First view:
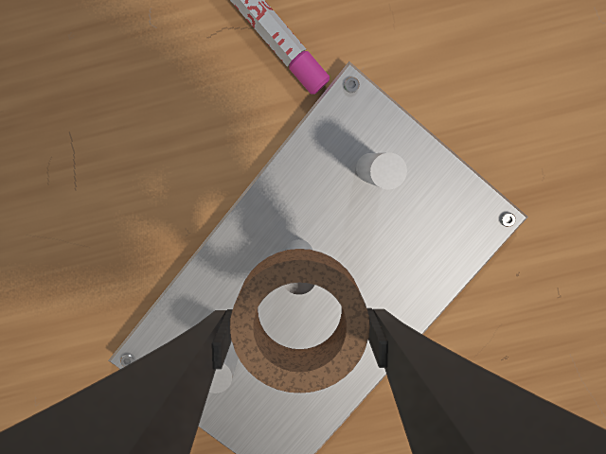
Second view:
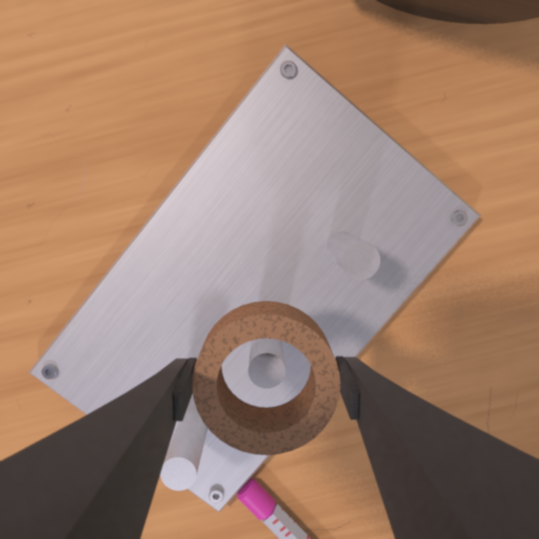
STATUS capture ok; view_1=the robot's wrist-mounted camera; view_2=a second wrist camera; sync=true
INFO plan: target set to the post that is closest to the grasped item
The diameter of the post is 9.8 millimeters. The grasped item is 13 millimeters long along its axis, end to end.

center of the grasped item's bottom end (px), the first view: [299, 309]
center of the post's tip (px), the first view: [299, 277]
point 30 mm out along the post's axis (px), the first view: [299, 313]
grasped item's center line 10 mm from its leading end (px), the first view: [299, 323]
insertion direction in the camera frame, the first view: [-0.01, -0.15, 0.99]
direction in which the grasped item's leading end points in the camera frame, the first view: [-0.01, -0.15, 0.99]
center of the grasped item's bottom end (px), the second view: [266, 365]
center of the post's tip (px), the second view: [266, 370]
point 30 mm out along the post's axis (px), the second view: [267, 423]
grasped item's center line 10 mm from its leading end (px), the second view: [266, 380]
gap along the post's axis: 11 mm
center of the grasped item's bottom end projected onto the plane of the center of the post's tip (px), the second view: [266, 350]
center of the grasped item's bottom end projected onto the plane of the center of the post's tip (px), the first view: [299, 296]
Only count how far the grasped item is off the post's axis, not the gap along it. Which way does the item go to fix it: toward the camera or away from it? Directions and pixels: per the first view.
Toward the camera, 5 mm.
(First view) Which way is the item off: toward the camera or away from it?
Away from the camera, 5 mm.
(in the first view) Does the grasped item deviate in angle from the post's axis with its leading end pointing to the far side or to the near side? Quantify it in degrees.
far side, 0.2 degrees
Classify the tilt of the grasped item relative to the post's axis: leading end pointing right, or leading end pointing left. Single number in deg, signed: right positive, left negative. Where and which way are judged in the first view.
0.0
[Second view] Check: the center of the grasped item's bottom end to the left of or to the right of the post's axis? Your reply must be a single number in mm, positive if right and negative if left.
0
